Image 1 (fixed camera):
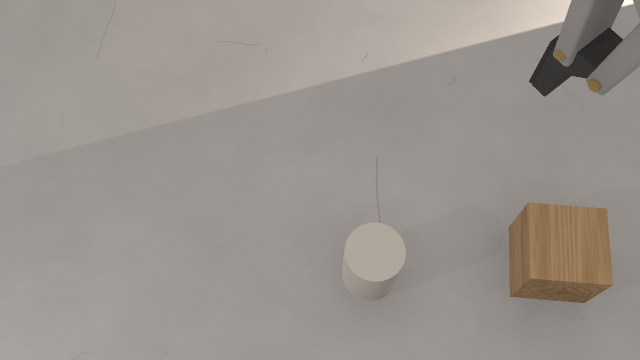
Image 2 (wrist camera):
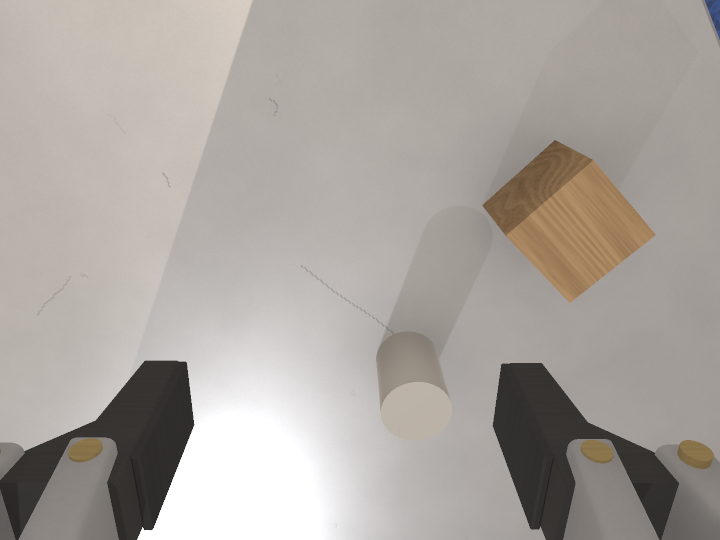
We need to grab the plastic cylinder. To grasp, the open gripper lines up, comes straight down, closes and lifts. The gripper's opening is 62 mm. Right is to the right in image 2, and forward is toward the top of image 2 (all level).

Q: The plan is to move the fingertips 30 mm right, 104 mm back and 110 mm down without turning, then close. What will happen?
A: The fingers miss it, and close on air.

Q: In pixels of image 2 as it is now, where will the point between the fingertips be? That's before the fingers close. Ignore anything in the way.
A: (414, 438)

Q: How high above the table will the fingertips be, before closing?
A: 20 mm
